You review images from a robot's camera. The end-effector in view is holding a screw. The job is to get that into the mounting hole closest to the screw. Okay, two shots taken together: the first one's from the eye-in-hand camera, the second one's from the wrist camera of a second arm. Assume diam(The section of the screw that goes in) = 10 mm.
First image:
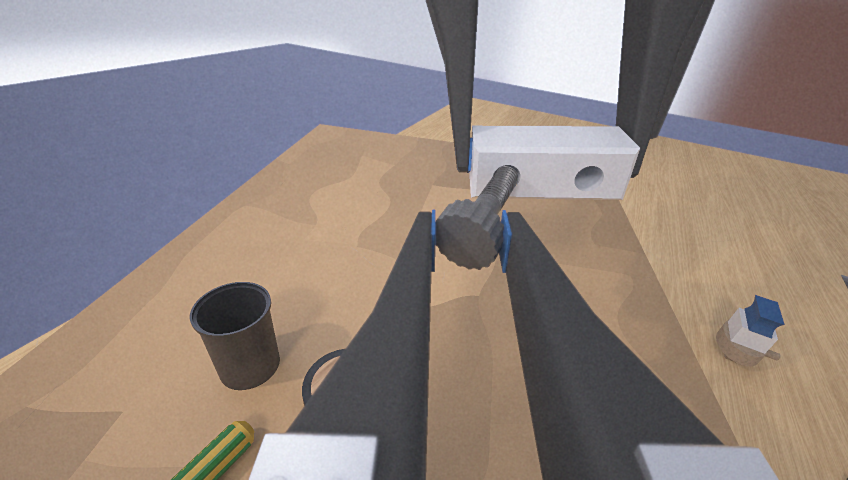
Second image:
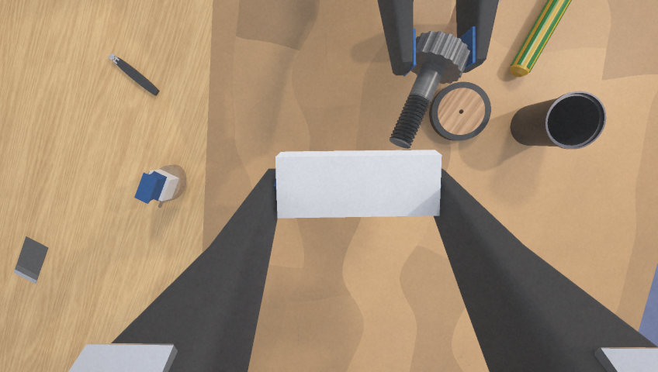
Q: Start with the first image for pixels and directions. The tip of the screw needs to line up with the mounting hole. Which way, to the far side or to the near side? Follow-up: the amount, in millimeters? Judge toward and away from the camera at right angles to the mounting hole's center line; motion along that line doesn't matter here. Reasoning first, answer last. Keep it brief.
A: The first image: tip at x=507, y=176, mounting hole at x=506, y=177
The second image: tip at x=399, y=144, mounting hole at x=397, y=150
Let g be the gap along the axis, d the offset away from the first image's camera, and s the offset to the right in the first image
s ≈ 0.6 mm
In the first image it looks -0.5 mm out along the axis: 0.46 g + 0.89 d = -0.5
In the second image it looks 2.6 mm out along the axis: 1.0 g + 0.01 d - 0.01 s = 2.6
Solving: g = 2.6 mm, d = -1.9 mm
=> far side, 1.9 mm
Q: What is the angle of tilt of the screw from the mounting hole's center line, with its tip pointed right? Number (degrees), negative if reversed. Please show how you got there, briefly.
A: Tip at x=507, y=176
30 mm back along its center line: x=479, y=218
If it were straight, that would be at x=517, y=215
The difference has a component of 37.9 px left
At about 2.88 px/mm, that's 37.9 / 2.88 = 13.2 mm
Its back end leans asin(13.2 / 30) = 26° that way, so its tip points right
=> 26
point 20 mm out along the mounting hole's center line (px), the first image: x=512, y=201
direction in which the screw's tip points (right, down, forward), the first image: [0.48, -0.62, 0.63]
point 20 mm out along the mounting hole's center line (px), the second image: x=398, y=103
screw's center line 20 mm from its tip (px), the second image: x=418, y=101
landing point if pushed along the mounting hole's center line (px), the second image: x=399, y=150
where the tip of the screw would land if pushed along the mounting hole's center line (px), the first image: x=506, y=173
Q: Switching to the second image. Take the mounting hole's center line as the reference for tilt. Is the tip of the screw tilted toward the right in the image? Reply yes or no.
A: no
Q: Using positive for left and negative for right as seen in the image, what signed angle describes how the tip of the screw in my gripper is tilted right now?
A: 22°
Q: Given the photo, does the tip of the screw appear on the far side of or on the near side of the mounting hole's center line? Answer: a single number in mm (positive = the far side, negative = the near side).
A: -2.0
